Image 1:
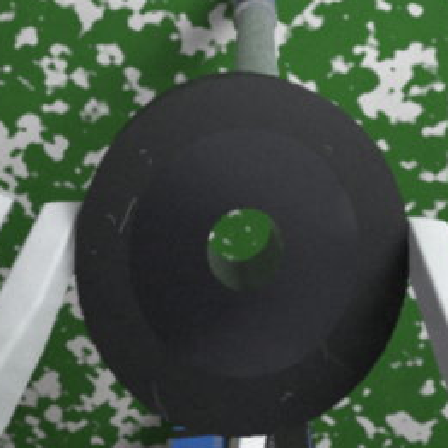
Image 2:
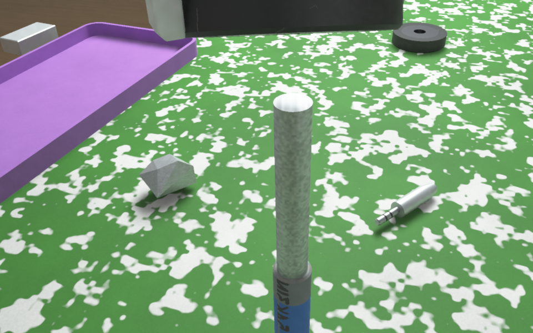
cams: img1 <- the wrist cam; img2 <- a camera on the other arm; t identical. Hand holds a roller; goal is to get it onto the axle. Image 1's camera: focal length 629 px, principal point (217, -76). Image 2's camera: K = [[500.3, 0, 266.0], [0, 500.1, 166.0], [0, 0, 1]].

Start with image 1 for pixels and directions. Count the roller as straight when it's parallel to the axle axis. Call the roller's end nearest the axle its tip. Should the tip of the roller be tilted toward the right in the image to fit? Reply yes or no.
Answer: yes
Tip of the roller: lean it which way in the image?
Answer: Right
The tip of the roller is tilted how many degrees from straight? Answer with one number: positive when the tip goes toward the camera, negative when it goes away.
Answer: -19.9°
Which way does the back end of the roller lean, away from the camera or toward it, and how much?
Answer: Toward the camera, 19.9 degrees.
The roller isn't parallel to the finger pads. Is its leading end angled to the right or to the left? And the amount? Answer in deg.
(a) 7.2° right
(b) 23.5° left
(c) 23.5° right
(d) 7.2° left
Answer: d
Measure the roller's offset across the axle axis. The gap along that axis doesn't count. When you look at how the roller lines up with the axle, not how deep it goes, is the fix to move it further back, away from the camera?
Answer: No
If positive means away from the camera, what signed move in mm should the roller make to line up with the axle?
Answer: -5 mm
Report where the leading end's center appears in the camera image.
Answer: (237, 224)
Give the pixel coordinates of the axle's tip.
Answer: (256, 129)
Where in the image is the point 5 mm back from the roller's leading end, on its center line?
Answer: (241, 236)
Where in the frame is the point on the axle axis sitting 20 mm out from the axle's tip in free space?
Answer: (258, 206)
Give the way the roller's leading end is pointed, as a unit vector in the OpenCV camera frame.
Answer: [-0.08, 0.16, 0.98]
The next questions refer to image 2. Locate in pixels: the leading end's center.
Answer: (290, 33)
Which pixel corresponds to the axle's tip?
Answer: (293, 102)
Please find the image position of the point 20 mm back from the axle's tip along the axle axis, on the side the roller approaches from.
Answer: (293, 11)
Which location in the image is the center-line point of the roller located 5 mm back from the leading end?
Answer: (289, 6)
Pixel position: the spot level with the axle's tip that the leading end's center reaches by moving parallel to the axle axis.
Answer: (290, 114)
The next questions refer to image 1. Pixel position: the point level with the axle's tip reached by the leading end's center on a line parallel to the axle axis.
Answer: (239, 154)
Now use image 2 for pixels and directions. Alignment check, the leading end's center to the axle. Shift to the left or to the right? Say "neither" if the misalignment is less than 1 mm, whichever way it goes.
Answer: neither
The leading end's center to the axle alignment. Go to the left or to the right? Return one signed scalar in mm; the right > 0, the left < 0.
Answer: 1
